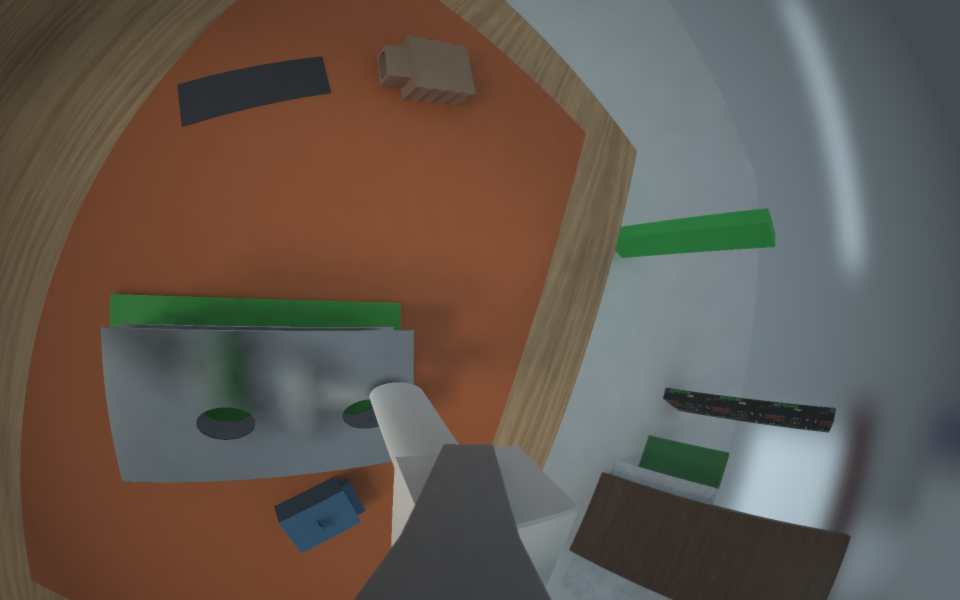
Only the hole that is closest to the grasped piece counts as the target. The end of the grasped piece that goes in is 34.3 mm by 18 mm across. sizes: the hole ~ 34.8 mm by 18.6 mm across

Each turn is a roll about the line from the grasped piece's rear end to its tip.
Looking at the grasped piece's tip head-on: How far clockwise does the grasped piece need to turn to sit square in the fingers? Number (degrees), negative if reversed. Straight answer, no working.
3.9
